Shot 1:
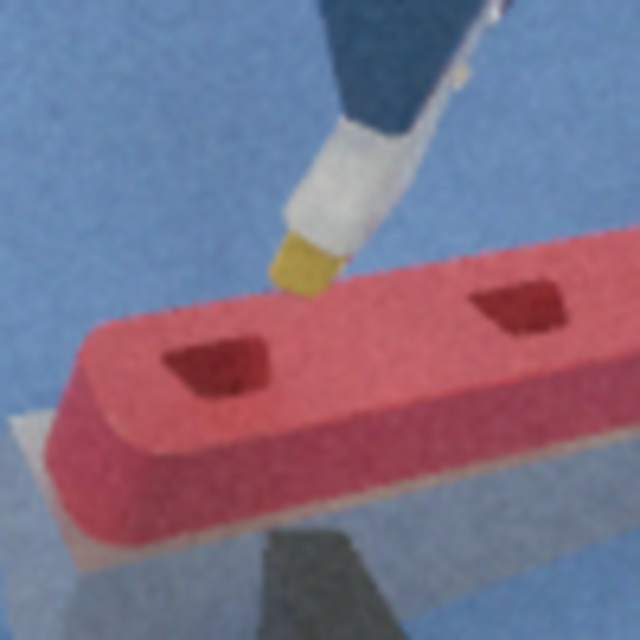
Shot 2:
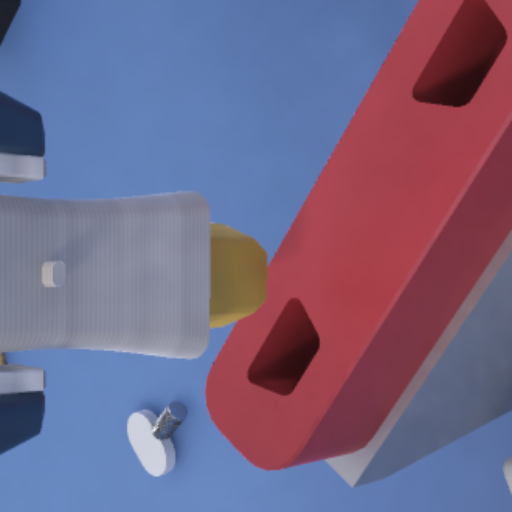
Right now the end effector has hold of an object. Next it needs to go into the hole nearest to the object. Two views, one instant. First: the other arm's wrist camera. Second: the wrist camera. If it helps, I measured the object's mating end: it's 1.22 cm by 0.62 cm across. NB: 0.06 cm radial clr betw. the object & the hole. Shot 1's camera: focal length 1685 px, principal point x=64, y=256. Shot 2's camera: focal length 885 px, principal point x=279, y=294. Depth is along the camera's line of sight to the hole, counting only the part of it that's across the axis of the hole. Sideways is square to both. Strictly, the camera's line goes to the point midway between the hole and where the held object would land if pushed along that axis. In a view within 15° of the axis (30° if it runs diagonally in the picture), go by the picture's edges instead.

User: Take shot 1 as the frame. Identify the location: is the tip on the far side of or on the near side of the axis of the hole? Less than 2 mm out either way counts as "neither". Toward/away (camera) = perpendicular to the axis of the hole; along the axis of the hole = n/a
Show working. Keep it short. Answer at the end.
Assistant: Shot 1: tip at x=307, y=271, hole at x=224, y=368
Shot 2: tip at x=251, y=275, hole at x=286, y=352
Let g be the gap along the axis, d the offset away from shot 1's camera, and s the offset to the right in shot 1
s ≈ 3.3 mm
In shot 1 it looks 13.4 mm out along the axis: 0.68 g + 0.73 d - 0.01 s = 13.4
In shot 2 it looks -9.3 mm across the axis (down is positive): -1.0 d - 0.05 s = -9.3
Solving: g = 9.9 mm, d = 9.1 mm
=> Far side
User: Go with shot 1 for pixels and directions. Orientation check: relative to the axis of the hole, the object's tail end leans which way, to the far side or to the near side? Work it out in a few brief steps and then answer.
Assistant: Tip at x=307, y=271
20 mm back along its center line: x=375, y=146
If it were straight, that would be at x=374, y=141
The difference has a component of 4.6 px to the near side
At about 6.28 px/mm, that's 4.6 / 6.28 = 0.7 mm
Its tail end leans asin(0.7 / 20) = 2° that way, so its tip points to the far side
=> Near side
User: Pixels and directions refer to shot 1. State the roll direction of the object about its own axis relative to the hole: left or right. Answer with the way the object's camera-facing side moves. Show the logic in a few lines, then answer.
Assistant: Across its tip, its midline runs from x=289, y=260 to x=325, y=283
Matched to the hole, that would run from x=298, y=255 to x=316, y=287
So it's rolled about 34° right
=> Right
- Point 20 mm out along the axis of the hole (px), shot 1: x=283, y=247
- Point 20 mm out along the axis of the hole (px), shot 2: x=179, y=358
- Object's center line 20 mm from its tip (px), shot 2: x=130, y=274
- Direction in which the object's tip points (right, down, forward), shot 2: [0.58, -0.01, 0.81]
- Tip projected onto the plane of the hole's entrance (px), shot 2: x=300, y=278
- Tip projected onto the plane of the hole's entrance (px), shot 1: x=278, y=328
